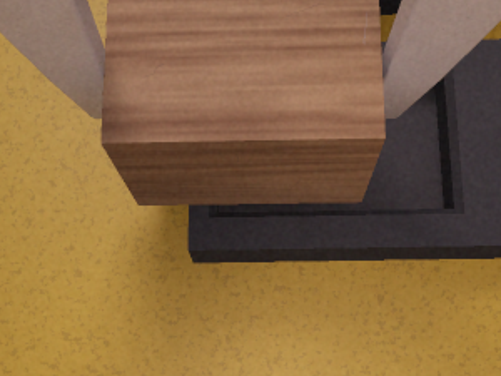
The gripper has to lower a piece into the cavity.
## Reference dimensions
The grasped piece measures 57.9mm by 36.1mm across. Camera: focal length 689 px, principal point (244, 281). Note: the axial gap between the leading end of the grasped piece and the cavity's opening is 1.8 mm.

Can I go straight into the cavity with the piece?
No. Shift the piece 22.1 mm to the right and 4.0 mm away from the viewer. Then slide it straight in.

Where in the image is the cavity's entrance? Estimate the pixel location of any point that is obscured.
(333, 135)

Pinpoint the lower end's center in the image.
(249, 139)

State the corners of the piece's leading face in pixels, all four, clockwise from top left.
(142, 79), (356, 74), (361, 202), (138, 205)

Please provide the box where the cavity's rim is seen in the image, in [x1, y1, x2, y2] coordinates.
[216, 63, 456, 210]

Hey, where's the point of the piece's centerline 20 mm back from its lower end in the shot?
(245, 104)

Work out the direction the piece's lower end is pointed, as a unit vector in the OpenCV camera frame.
[0.04, 0.21, 0.98]

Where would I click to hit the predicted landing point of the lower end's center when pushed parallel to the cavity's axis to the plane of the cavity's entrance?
(249, 142)

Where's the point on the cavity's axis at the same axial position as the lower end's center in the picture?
(333, 132)

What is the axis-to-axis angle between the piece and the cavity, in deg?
1 deg
